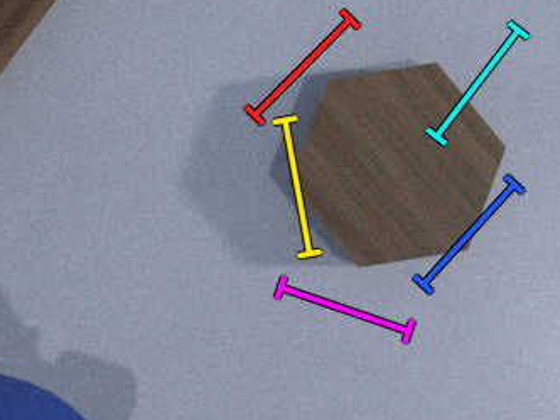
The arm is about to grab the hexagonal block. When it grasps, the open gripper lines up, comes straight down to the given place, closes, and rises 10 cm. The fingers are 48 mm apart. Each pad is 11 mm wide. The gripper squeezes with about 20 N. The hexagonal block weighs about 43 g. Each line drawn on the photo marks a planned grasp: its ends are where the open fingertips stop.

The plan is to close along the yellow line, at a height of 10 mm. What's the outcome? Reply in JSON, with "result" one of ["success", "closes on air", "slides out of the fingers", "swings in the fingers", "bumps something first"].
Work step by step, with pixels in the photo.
Open fingertips: [285, 120] and [309, 253]
Way in: clear.
The fingers overlap it by 9 mm from their tips.
They meet a corner or a slope.
That's too steep for friction to hold.
Answer: {"result": "slides out of the fingers"}
